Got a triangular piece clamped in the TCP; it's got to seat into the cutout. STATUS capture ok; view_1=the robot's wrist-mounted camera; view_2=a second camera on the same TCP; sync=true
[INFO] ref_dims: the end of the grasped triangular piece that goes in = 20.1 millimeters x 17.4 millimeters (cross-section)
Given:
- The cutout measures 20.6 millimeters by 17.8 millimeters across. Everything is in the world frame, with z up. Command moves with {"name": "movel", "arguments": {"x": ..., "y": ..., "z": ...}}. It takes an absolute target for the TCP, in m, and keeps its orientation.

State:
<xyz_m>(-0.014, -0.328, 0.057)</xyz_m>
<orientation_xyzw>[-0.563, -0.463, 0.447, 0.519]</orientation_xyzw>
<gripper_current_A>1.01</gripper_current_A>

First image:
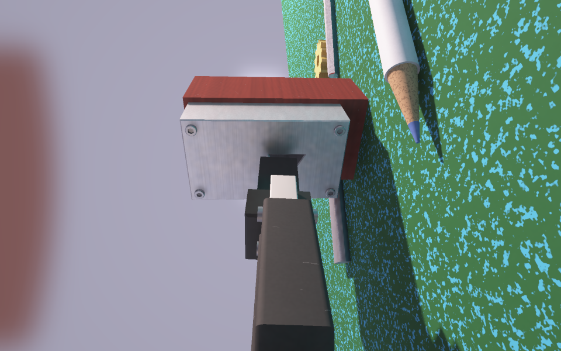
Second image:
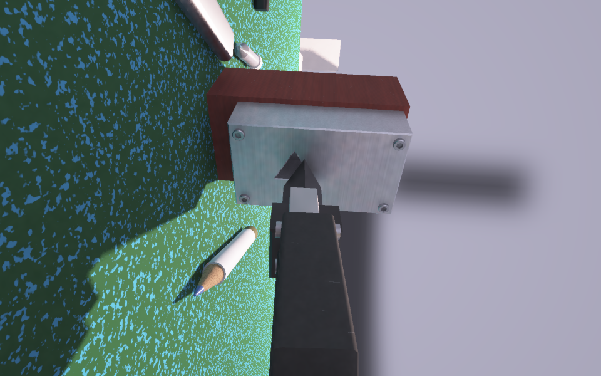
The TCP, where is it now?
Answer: (-0.014, -0.328, 0.057)

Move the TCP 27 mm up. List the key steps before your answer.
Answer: Now at (-0.014, -0.328, 0.057)
Move by (0.000, 0.000, 0.027)
x: -0.014 + 0.000 = -0.014
y: -0.328 + 0.000 = -0.328
z: 0.057 + 0.027 = 0.084
=> {"name": "movel", "arguments": {"x": -0.014, "y": -0.328, "z": 0.084}}
